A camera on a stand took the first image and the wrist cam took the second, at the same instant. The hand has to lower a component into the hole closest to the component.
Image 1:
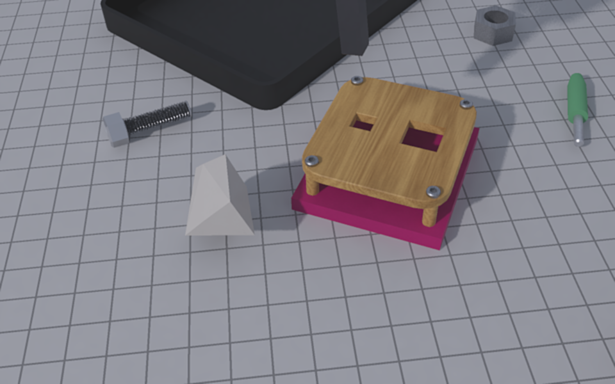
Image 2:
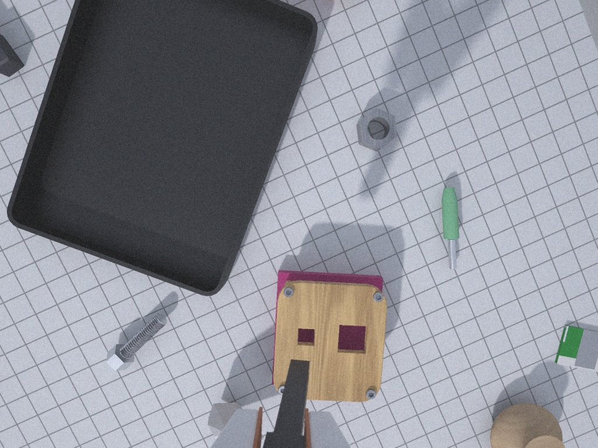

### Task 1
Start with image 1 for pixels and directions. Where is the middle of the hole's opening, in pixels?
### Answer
[363, 121]

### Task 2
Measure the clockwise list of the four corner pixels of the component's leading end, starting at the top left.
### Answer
[349, 43], [367, 45], [361, 56], [343, 54]

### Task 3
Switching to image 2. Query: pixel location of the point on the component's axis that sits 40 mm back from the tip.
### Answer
[288, 433]

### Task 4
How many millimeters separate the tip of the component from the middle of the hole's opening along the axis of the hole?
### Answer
33.5 mm

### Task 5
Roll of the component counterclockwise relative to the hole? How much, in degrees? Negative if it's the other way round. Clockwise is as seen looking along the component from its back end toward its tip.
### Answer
1

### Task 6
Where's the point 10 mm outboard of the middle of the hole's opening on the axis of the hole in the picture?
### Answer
[307, 345]

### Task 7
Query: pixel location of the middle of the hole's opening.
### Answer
[306, 337]

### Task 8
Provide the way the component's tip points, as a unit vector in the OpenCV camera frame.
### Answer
[0.09, -0.07, 0.99]

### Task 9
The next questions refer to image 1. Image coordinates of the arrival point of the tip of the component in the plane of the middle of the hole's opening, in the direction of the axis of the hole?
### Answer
[353, 119]

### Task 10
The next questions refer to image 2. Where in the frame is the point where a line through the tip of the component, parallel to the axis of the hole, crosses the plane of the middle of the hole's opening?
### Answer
[298, 336]

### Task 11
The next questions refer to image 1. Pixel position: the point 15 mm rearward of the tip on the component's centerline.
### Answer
[352, 14]

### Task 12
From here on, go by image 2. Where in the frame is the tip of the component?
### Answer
[299, 368]

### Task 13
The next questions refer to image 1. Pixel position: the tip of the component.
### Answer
[355, 49]

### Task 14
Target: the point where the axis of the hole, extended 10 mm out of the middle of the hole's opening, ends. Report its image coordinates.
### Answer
[364, 102]

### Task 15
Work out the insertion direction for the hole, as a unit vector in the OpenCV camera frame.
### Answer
[0.03, 0.69, 0.72]

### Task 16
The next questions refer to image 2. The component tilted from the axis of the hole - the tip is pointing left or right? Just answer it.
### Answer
right

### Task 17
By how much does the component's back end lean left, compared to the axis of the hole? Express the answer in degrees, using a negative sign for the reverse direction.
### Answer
6

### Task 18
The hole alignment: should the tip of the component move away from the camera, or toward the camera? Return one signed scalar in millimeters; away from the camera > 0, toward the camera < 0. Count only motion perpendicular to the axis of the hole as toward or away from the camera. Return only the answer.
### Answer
0.5
